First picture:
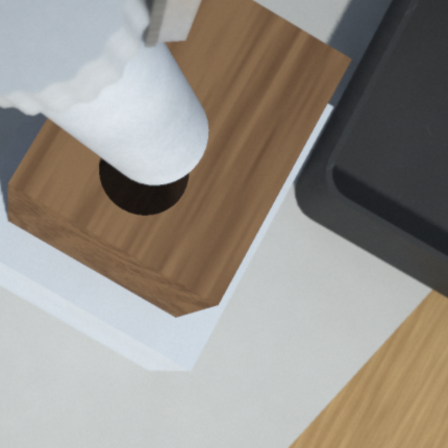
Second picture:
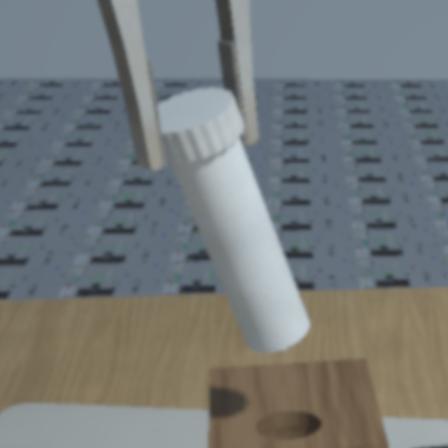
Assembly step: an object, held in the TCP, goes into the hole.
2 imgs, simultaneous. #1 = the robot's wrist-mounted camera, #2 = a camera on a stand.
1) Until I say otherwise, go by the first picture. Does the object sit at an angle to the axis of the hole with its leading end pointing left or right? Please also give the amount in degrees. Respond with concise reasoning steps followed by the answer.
Leading end at [157, 134]
50 mm back along its center line: [95, 65]
If it were straight, that would be at [210, 51]
The difference has a component of 112.0 px left
At about 6.59 px/mm, that's 112.0 / 6.59 = 17.0 mm
Its upper end leans asin(17.0 / 50) = 20° that way, so its leading end points right
Answer: 20 deg right

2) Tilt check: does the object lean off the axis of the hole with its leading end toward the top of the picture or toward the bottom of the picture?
up

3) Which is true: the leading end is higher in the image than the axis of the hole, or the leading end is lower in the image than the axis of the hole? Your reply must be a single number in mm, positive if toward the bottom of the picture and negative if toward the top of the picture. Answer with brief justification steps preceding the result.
Leading end at [157, 134], hole at [144, 170]
Gap along the axis ≈ 33.6 mm
Pushed straight in, it lands at [134, 169]
Its miss has a component of 1.2 px toward the top of the picture
Scale that way ≈ 4.11 px/mm
Offset = 1.2 / 4.11 = 0.3 mm
Answer: -0.3
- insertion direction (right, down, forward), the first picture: [-0.13, 0.12, 0.98]
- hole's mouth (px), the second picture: [288, 425]
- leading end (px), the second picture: [278, 334]
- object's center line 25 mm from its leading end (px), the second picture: [254, 273]
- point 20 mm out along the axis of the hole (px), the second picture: [286, 370]
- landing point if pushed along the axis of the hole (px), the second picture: [282, 426]

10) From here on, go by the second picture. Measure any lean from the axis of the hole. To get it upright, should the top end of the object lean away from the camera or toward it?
away

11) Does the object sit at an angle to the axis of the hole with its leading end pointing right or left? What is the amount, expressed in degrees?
16 deg right

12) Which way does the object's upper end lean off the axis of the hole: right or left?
left

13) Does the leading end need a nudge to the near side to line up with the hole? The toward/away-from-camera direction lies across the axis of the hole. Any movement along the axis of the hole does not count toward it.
no

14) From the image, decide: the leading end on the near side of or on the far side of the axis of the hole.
near side
